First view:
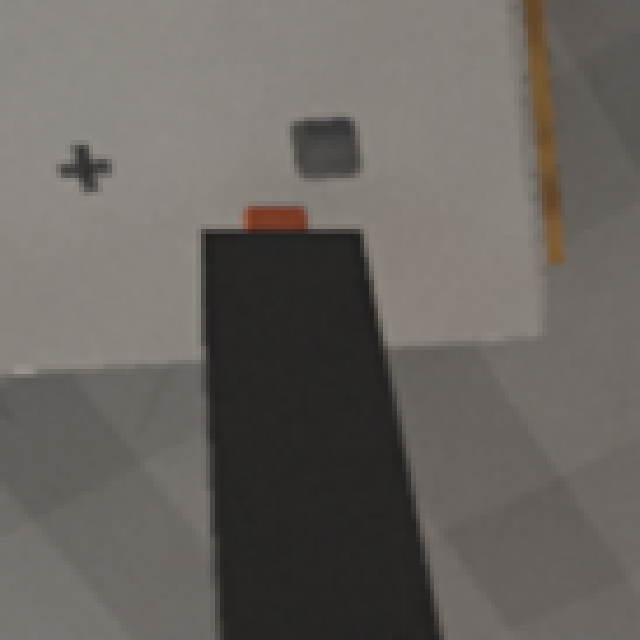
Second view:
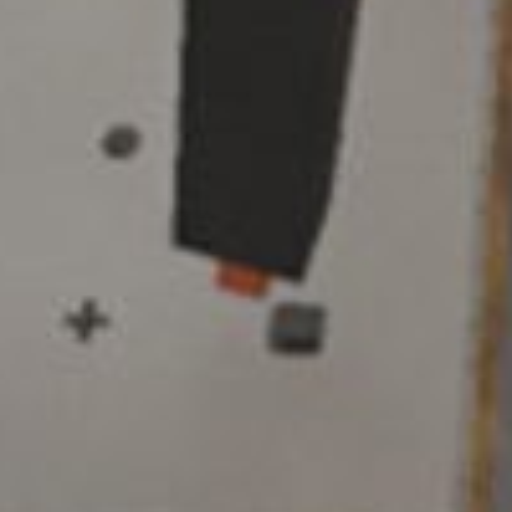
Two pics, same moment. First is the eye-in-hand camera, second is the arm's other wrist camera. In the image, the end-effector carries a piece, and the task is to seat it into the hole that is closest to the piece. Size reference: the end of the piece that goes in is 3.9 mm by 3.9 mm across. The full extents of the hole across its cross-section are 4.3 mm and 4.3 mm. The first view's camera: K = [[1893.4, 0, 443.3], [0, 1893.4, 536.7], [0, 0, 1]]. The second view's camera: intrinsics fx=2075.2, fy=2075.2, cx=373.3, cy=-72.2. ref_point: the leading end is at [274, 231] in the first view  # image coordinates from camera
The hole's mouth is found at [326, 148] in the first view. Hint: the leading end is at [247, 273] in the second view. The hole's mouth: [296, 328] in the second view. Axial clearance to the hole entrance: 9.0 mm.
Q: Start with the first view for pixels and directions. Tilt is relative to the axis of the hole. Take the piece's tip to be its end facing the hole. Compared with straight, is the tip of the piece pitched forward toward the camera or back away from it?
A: The tip is pitched back away from the camera.
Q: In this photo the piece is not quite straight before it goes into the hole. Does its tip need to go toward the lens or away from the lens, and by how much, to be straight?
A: Toward the lens, 6°
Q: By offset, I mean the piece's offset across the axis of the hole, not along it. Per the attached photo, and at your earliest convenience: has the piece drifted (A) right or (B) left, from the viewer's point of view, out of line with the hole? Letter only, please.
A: B
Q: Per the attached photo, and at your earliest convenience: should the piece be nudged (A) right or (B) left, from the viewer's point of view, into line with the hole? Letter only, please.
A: A
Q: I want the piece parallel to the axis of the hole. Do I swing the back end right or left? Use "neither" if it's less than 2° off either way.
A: Left
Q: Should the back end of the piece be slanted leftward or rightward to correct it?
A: It should be slanted leftward.
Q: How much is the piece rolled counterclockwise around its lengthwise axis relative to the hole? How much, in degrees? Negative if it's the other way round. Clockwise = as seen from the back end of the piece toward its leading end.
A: -11
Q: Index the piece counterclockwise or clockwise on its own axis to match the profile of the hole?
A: Counterclockwise
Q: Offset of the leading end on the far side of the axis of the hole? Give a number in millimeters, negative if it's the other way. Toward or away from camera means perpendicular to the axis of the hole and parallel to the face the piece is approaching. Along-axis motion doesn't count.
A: 1.3
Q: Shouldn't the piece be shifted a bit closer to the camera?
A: Yes
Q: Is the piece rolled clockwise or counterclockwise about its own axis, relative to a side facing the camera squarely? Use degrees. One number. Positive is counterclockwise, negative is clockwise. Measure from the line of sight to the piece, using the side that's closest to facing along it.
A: -7
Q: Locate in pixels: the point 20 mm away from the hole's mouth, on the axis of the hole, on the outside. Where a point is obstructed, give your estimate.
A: [292, 321]
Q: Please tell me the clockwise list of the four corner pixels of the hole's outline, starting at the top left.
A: [287, 121], [354, 115], [364, 175], [298, 180]
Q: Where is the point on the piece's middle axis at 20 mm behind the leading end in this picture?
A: [295, 407]
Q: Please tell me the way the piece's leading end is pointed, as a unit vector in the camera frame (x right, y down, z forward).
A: [-0.13, -0.60, 0.79]
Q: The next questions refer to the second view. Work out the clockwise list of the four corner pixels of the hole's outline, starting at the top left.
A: [271, 302], [327, 304], [321, 356], [263, 353]
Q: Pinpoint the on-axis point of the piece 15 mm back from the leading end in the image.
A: [258, 154]
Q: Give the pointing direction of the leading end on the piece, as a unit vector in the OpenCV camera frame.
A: [-0.10, 0.65, 0.75]
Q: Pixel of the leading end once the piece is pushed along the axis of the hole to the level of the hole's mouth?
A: [263, 334]
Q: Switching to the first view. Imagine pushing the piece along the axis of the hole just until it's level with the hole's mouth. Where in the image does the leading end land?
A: [290, 159]
